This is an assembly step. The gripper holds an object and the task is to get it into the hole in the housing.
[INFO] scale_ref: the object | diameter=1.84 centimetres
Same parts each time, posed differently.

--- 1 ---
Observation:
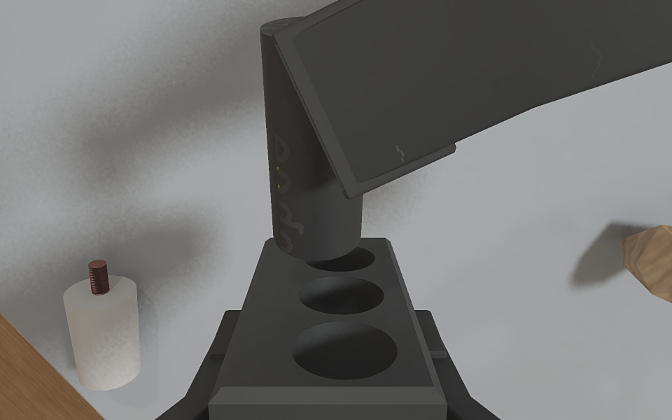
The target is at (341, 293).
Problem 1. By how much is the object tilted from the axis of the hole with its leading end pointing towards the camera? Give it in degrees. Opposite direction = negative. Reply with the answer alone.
-16

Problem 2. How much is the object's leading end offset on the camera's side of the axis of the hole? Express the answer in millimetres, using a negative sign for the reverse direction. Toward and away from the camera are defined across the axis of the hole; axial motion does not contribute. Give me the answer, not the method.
1

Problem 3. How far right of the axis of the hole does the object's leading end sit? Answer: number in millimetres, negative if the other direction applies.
-5
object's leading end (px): (317, 233)
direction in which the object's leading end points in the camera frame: [-0.01, 0.84, 0.54]
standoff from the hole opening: 14 mm

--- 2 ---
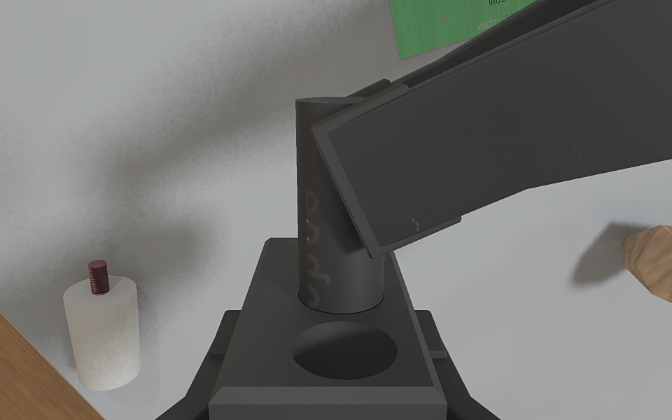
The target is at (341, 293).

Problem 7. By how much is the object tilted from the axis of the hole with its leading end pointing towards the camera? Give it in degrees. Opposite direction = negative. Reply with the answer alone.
0

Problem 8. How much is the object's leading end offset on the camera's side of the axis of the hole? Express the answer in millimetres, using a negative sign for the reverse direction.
0

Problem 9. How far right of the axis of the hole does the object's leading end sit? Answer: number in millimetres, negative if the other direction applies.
0
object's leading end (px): (341, 293)
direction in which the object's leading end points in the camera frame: [0.00, 0.96, 0.29]
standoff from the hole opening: 0 mm

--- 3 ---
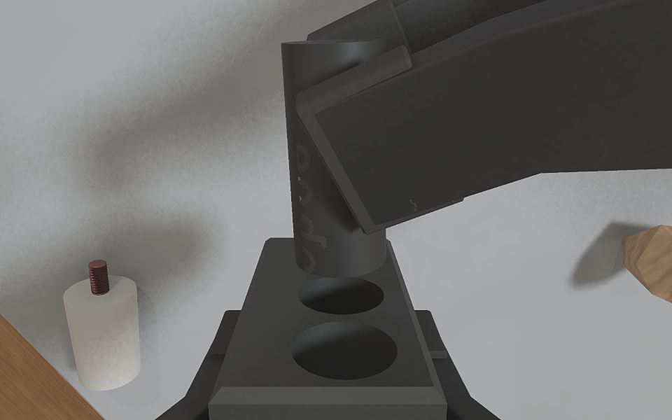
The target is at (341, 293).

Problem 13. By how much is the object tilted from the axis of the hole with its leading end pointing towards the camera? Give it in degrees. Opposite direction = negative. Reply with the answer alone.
-4

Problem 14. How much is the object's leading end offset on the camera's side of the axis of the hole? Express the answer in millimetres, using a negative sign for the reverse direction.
5

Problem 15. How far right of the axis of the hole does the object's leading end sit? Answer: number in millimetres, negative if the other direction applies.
0
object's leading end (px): (340, 256)
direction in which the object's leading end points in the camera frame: [0.04, 0.93, 0.36]
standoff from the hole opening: 11 mm

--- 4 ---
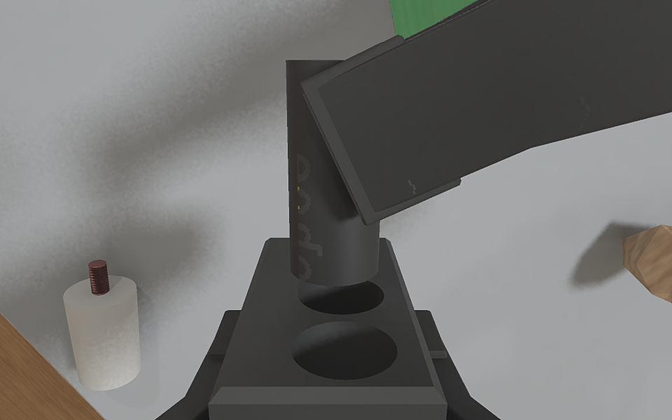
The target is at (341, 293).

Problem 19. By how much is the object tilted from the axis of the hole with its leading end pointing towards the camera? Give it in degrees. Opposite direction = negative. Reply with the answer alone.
-1

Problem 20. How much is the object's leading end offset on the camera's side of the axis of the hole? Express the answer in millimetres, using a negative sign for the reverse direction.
3

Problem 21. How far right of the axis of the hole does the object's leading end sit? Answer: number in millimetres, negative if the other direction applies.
-1
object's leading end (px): (334, 267)
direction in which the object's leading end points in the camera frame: [0.00, 0.95, 0.30]
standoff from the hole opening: 8 mm

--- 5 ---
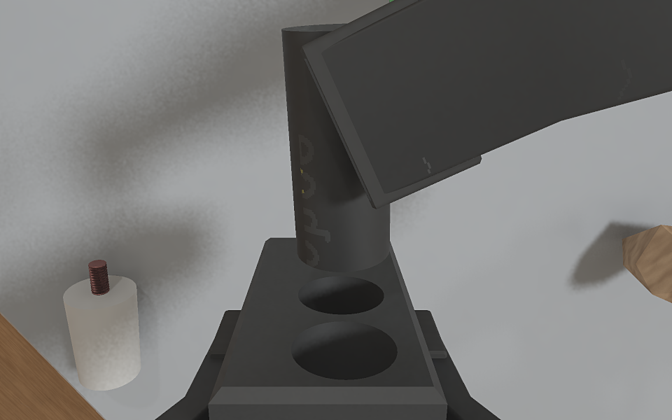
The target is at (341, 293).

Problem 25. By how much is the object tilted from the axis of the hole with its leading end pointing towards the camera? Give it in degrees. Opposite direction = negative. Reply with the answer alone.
-7

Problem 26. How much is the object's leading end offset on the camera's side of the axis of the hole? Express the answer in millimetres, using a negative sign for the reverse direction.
6

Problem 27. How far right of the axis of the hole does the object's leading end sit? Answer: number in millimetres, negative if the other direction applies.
0
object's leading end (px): (343, 248)
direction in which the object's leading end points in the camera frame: [0.04, 0.91, 0.40]
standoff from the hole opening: 13 mm

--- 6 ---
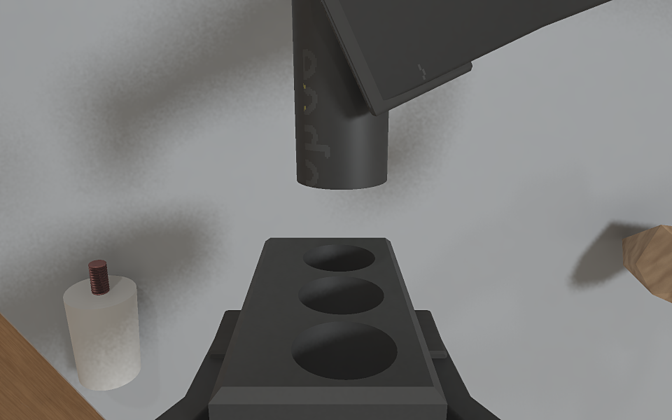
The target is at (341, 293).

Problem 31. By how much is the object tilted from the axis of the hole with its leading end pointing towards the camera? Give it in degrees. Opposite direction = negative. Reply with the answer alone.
0

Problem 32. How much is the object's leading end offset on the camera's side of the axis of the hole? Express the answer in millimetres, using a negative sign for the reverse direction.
0

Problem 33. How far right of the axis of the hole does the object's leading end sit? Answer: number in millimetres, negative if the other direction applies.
0
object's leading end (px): (341, 178)
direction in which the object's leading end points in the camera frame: [0.01, 0.96, 0.29]
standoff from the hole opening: 26 mm

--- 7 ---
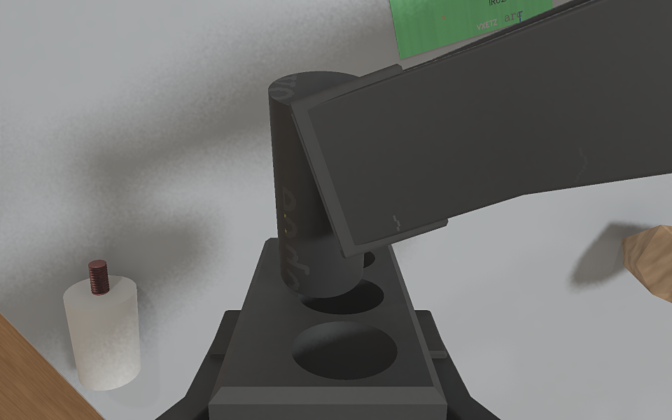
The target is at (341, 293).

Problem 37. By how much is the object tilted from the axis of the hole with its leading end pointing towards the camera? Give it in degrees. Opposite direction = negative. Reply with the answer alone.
-18

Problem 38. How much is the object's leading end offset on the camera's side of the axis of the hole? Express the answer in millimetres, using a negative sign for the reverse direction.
-3

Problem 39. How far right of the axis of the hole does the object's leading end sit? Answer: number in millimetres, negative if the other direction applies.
-4
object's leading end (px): (321, 268)
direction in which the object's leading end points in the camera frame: [0.00, 0.82, 0.57]
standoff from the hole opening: 5 mm

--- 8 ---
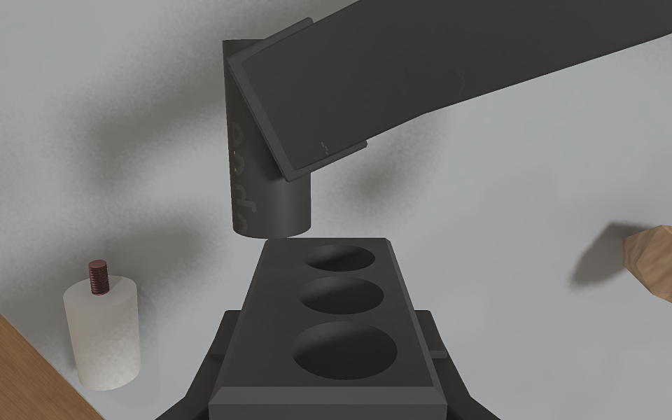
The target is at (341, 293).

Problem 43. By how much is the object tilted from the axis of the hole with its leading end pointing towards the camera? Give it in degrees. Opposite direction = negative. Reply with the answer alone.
0

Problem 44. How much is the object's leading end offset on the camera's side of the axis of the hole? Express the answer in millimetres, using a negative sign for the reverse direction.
-14

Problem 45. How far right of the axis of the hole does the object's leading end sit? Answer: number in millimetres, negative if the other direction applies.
-15
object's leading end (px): (272, 225)
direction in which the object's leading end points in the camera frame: [0.00, 0.96, 0.29]
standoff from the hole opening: 11 mm
